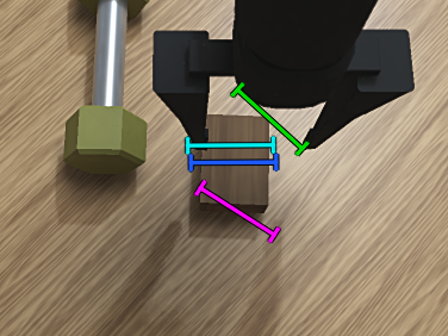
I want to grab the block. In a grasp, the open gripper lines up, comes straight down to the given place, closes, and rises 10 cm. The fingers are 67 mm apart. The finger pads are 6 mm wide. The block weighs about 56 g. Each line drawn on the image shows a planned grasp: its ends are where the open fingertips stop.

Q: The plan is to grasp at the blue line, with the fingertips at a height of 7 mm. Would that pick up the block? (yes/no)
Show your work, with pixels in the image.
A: Open fingertips: [190, 162] and [276, 162]
Way in: clear.
The fingers overlap it by 19 mm from their tips.
Width at the pads: 50 mm
Once gripped, the pads press on it head-on.
Weight: about 56 g
Center of mass: [234, 164], 3 mm horizontally from the middle of where it's gripped
The pads can hold that.
Answer: yes
